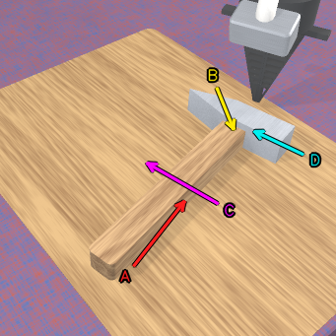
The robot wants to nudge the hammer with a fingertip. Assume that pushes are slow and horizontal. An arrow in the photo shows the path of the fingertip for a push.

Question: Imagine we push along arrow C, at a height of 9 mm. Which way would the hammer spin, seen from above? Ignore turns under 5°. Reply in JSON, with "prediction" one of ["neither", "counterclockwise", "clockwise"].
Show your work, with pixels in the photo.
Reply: The push goes from [217, 203] to [147, 163].
In the photo, it goes mostly left.
The center of mass is at [237, 131]. Projected to the push's height, it's at [236, 135].
The push's line passes below the center of mass.
Pushing left, below the center of mass, turns it clockwise.
Answer: {"prediction": "clockwise"}
